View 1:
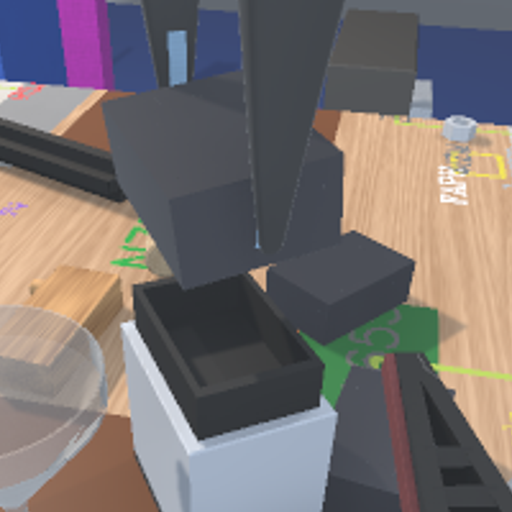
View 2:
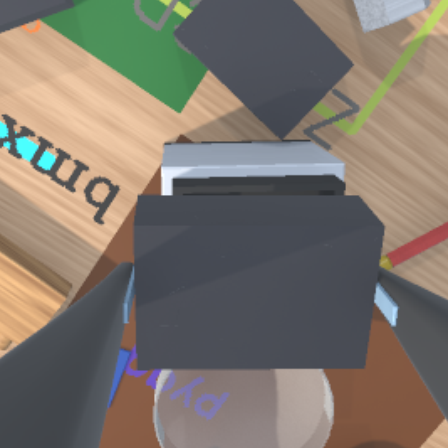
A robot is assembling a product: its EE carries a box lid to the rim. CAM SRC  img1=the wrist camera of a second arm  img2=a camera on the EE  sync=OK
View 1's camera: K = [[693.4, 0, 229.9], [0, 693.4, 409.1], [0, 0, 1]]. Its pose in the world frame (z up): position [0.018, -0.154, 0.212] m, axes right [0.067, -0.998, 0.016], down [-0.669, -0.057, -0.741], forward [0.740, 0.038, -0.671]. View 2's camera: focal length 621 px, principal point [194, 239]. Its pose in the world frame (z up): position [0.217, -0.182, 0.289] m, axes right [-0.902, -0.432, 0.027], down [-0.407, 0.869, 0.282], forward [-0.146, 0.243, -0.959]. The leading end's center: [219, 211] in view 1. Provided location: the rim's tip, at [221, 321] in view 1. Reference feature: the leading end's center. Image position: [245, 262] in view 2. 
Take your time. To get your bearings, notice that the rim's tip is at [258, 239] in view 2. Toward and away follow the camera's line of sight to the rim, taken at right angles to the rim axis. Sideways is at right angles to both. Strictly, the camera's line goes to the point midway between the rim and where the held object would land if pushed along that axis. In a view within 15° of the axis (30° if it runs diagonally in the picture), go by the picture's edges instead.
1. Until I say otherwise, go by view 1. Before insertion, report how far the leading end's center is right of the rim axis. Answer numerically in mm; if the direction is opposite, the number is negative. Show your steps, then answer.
Leading end at [219, 211], rim at [221, 321]
Gap along the axis ≈ 28.2 mm
Pushed straight on, it lands at [218, 306]
Its miss has a component of 2.8 px left
Scale that way ≈ 3.68 px/mm
Offset = 2.8 / 3.68 = 0.8 mm
Answer: -0.8
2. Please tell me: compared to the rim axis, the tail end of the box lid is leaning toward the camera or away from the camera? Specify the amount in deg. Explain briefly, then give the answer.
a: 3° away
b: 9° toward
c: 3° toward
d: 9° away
If it were straight, the box lid would be seen about 64° from end-on
It's seen about 61° from end-on
Its tail end leans 64 - 61 = 3° toward the camera, so its leading end points away from the camera
Answer: c
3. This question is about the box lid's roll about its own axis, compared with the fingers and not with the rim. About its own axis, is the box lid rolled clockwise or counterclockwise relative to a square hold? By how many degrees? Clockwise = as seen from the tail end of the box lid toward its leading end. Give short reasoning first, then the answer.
Across its leading end, its midline runs from [146, 231] to [289, 192]
Square in the fingers, that would run from [146, 231] to [289, 192]
So it's rolled about 0°
Answer: 0°
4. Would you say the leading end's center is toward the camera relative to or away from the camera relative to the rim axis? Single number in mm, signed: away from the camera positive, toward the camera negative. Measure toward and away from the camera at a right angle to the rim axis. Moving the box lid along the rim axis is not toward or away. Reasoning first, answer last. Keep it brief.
View 1: leading end at [219, 211], rim at [221, 321]
View 2: leading end at [245, 262], rim at [258, 239]
Let g be the gap along the axis, d the offset away from view 1's camera, and s the offset to the right in view 1
s ≈ -0.8 mm
In view 1 it looks 27.3 mm out along the axis: 0.82 g + 0.57 d = 27.3
In view 2 it looks 4.3 mm out along the axis: 0.31 g - 0.68 d - 0.66 s = 4.3
Solving: g = 28.2 mm, d = 7.3 mm
Answer: 7.3
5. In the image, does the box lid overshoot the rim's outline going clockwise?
Yes.
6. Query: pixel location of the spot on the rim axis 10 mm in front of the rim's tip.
[221, 289]
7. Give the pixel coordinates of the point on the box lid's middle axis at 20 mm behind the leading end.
[211, 131]
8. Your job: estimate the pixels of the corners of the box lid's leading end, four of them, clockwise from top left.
[117, 182], [247, 149], [341, 245], [183, 291]
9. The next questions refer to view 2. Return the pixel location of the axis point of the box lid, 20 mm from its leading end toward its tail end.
[254, 298]
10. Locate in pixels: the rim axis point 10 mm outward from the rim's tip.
[262, 248]
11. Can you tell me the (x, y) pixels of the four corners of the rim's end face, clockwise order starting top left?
[172, 187], [345, 183], [340, 288], [175, 293]
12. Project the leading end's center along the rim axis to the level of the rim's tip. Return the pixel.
[236, 233]
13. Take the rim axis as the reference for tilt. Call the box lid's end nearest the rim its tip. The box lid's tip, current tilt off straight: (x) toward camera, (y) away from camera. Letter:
x
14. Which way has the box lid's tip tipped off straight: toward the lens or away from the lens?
Toward the lens, by 6°.
